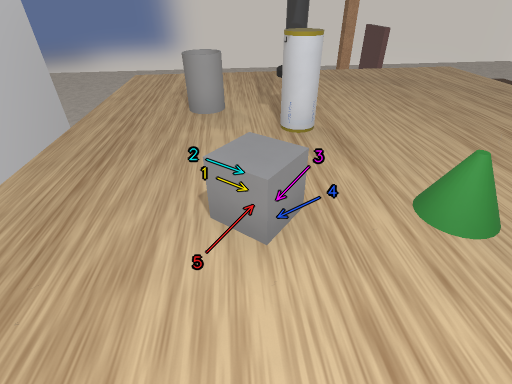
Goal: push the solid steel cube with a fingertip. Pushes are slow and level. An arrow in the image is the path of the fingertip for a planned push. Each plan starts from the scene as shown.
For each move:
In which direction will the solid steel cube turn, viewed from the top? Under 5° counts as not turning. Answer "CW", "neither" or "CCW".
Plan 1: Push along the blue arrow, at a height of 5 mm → CW
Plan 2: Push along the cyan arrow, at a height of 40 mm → neither
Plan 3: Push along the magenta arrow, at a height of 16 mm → CW
